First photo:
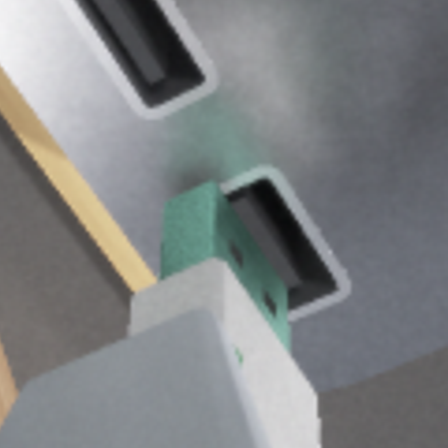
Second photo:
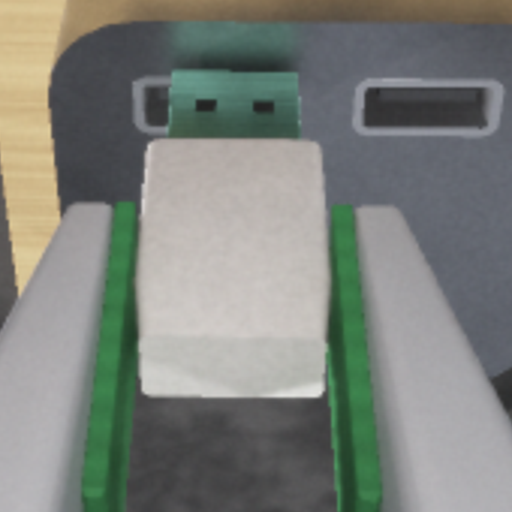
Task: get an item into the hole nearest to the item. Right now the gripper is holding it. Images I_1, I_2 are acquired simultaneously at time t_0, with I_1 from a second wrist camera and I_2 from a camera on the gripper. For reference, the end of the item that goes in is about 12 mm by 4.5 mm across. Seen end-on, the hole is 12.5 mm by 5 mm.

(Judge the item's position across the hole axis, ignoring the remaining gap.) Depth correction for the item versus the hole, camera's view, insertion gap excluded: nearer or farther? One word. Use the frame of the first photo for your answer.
farther

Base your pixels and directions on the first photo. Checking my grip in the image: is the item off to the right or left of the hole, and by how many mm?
Left, 4 mm

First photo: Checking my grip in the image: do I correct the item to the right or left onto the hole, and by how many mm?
Right, 4 mm
